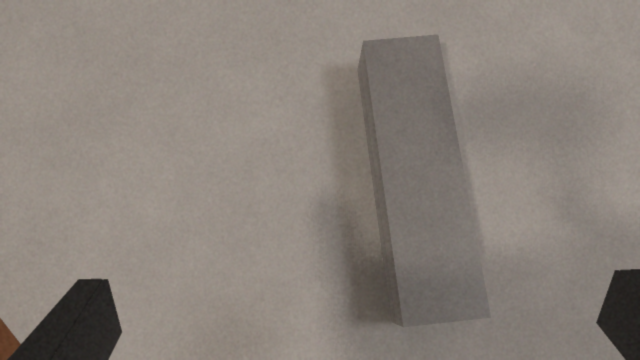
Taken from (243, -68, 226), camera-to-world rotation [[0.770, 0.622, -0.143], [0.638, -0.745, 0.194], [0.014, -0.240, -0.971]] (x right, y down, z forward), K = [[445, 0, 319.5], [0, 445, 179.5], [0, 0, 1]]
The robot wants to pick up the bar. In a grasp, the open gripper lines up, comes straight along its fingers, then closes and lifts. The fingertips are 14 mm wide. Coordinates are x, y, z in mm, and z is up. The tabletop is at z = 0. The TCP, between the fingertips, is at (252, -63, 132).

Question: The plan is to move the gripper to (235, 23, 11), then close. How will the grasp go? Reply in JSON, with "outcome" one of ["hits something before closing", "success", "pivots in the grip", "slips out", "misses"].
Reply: {"outcome": "success"}

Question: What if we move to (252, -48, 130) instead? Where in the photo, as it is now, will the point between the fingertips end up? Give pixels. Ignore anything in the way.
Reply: (403, 247)
